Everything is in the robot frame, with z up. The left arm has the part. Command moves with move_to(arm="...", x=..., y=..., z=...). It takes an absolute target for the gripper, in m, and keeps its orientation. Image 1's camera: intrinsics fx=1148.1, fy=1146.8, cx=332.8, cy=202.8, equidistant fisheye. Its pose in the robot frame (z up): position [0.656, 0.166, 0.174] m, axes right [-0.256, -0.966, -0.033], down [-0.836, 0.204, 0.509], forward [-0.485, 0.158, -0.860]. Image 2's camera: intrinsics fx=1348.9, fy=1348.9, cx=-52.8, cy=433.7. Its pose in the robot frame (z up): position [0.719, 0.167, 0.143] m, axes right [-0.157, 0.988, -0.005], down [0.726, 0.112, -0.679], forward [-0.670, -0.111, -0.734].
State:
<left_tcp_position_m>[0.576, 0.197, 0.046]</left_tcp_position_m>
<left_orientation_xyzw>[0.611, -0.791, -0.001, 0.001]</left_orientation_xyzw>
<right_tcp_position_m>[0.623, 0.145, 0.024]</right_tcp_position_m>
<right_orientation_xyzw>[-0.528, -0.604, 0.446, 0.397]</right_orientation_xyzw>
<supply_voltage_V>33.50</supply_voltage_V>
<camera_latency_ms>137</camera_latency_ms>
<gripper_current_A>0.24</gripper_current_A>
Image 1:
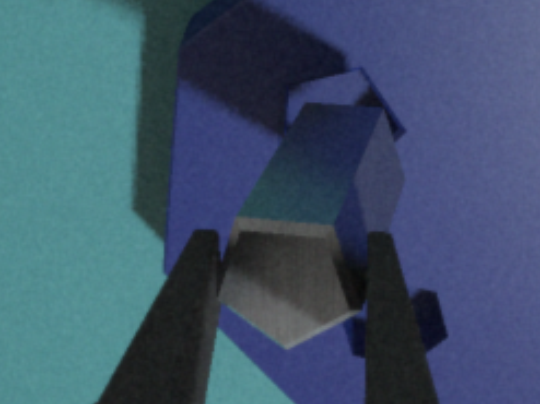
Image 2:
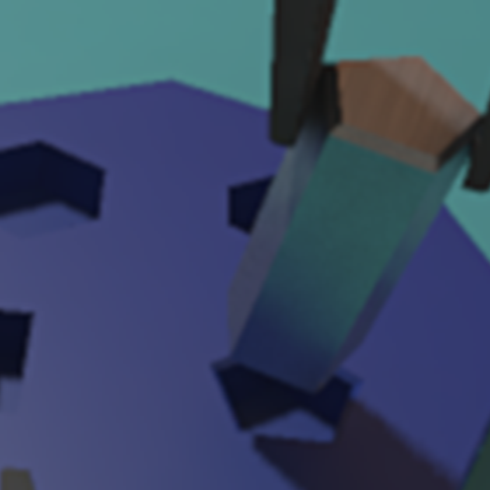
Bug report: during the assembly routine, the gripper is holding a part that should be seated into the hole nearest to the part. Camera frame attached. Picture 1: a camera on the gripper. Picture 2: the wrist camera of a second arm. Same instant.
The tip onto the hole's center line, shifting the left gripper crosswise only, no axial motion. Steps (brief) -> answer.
Now at [0.576, 0.197, 0.046]
Move by [0.000, 0.002, 0.000]
x: 0.576 + 0.000 = 0.576
y: 0.197 + 0.002 = 0.199
z: 0.046 + 0.000 = 0.046
So: move_to(arm="left", x=0.576, y=0.199, z=0.046)
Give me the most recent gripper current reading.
0.24 A
